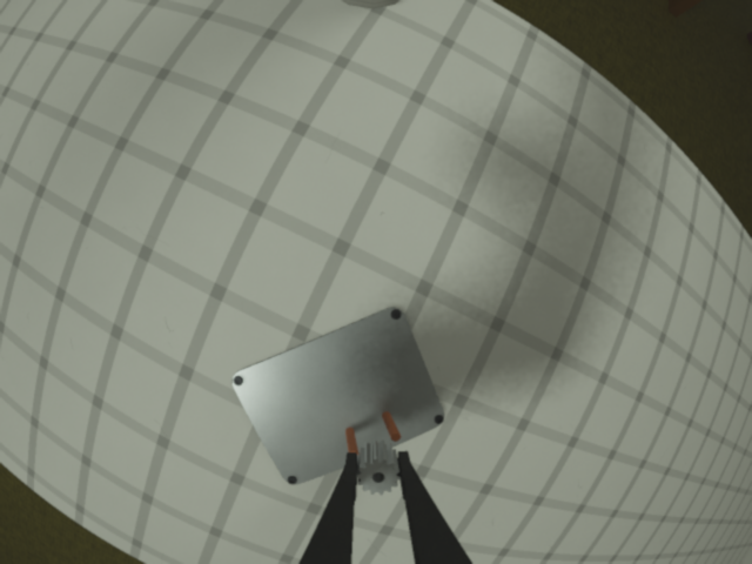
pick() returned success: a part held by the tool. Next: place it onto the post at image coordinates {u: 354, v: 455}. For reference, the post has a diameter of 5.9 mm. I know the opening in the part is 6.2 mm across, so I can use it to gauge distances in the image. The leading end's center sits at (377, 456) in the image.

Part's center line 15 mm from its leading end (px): (378, 469)
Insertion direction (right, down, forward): [-0.14, -0.02, 0.99]
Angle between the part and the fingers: 0°
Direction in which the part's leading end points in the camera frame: [-0.02, -0.01, 1.00]
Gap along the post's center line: 11 mm
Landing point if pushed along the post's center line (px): (374, 448)
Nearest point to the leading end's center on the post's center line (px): (355, 464)

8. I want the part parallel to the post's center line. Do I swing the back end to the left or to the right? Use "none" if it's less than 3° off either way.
Right

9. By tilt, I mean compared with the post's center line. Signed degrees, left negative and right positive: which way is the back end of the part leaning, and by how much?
-6°
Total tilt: 7°
